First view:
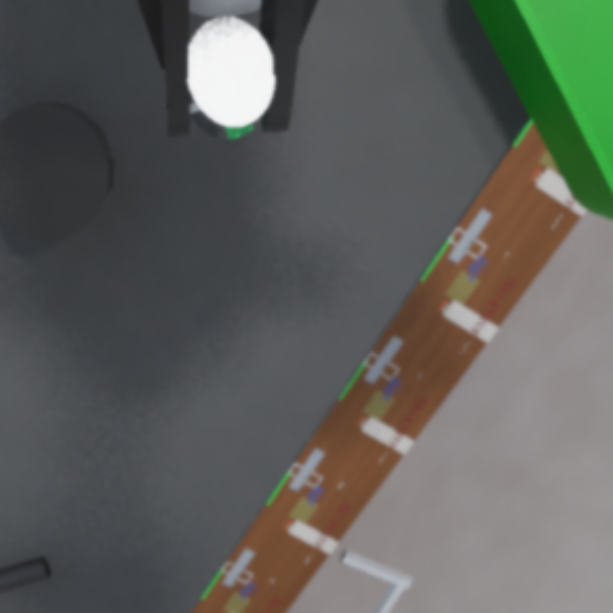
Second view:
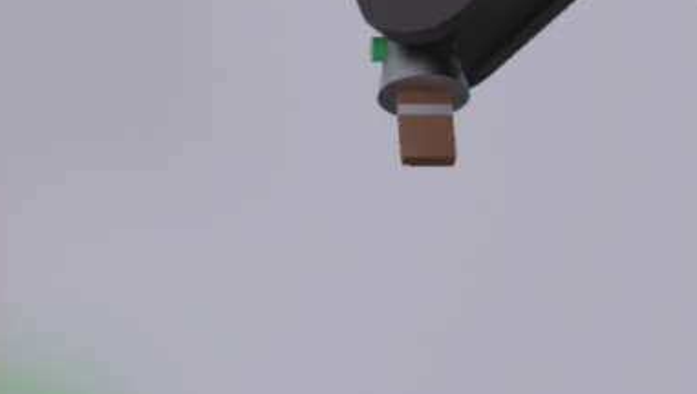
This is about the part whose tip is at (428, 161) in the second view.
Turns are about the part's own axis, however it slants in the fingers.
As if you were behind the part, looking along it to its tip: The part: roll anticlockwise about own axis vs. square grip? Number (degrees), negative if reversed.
22
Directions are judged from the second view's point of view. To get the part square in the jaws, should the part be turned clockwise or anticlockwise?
anticlockwise
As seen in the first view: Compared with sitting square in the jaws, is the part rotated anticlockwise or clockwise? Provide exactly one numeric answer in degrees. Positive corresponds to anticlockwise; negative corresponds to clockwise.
22
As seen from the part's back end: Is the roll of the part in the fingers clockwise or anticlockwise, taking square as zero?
anticlockwise
